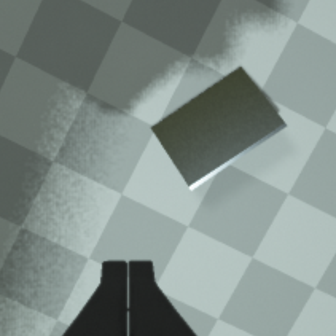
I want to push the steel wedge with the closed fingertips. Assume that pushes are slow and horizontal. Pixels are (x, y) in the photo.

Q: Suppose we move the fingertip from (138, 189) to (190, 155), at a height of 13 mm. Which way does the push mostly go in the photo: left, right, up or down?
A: right

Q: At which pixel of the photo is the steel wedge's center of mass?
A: (220, 133)

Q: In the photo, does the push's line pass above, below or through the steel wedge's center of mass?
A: Through it

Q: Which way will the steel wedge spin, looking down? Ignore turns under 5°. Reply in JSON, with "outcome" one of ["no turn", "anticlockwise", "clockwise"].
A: {"outcome": "no turn"}
